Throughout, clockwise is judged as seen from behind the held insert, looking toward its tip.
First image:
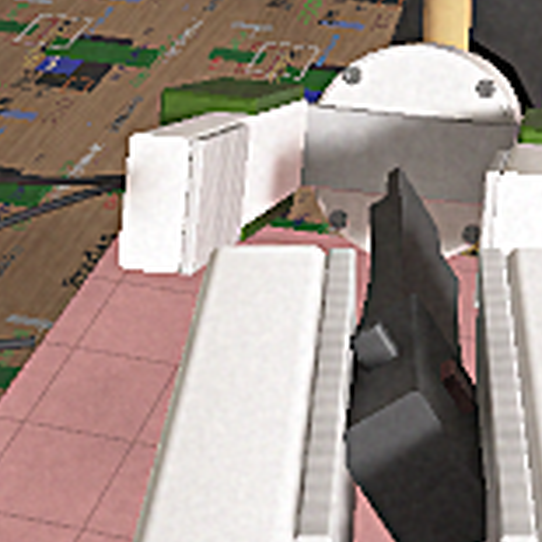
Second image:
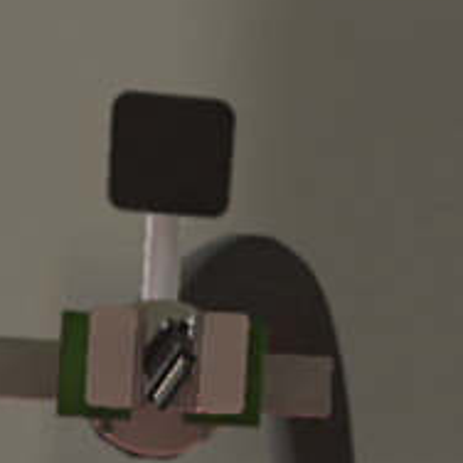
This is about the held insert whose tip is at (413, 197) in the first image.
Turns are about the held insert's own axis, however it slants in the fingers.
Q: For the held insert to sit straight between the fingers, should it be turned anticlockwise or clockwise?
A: clockwise

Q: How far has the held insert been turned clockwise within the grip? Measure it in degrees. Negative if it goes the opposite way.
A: -31

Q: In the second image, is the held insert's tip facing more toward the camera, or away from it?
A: toward
